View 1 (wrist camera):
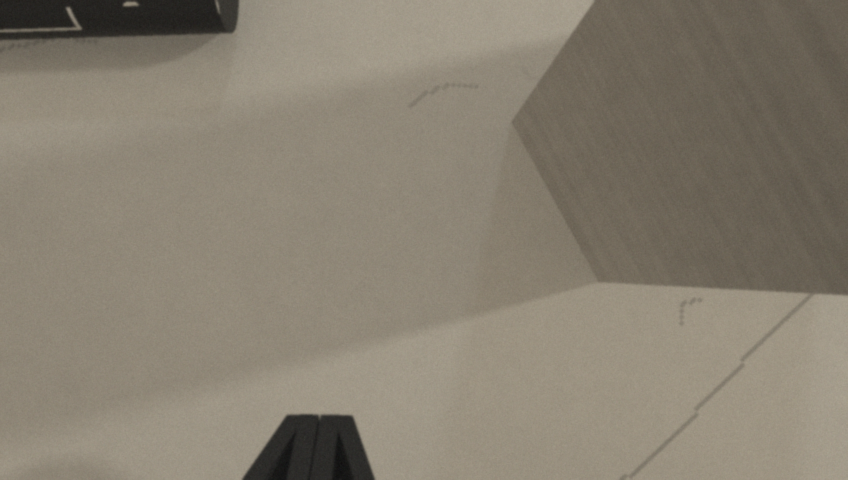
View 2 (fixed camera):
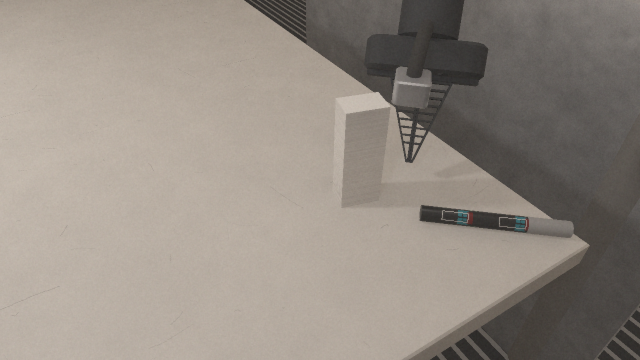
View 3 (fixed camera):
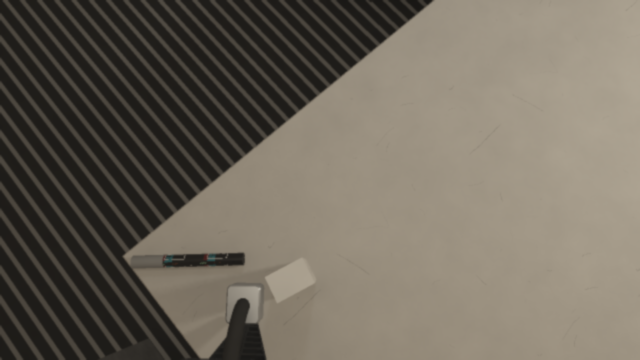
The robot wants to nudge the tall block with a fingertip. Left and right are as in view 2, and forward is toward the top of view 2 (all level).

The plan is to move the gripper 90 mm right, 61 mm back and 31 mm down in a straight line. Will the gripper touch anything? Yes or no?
Yes
